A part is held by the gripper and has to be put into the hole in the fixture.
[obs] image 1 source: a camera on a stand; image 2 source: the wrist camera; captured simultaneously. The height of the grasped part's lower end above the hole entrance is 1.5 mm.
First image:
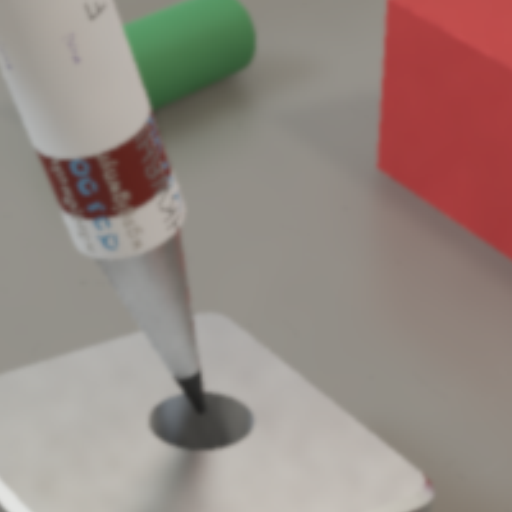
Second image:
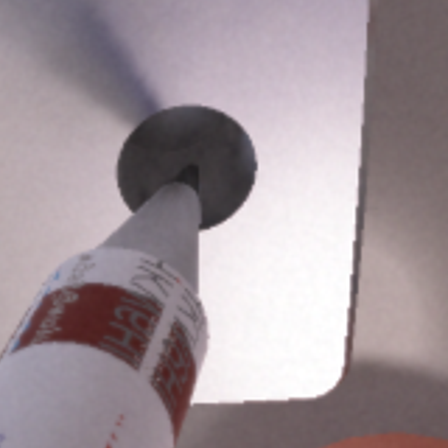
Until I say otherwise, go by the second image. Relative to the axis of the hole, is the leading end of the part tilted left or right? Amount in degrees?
16.0° right
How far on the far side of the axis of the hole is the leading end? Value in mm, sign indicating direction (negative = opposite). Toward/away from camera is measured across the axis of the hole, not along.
-0.6
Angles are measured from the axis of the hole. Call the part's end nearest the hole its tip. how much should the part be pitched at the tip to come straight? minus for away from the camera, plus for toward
+6.3°
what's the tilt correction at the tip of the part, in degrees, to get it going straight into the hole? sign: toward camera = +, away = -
+6.3°
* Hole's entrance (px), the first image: (201, 420)
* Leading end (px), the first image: (201, 410)
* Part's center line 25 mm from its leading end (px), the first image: (160, 304)
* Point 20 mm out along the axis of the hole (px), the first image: (200, 325)
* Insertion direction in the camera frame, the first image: [-0.08, 0.78, 0.63]
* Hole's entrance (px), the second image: (187, 170)
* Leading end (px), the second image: (192, 170)
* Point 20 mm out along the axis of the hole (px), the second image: (206, 241)
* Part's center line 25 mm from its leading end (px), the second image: (154, 254)
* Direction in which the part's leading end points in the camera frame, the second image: [0.33, -0.41, 0.85]
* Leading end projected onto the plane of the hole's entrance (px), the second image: (191, 165)
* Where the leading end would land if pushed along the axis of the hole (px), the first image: (201, 417)
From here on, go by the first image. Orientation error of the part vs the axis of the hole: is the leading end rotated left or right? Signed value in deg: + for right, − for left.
15.5
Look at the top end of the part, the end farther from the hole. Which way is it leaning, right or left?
Left
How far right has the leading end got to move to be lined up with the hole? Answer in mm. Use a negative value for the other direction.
-0.1
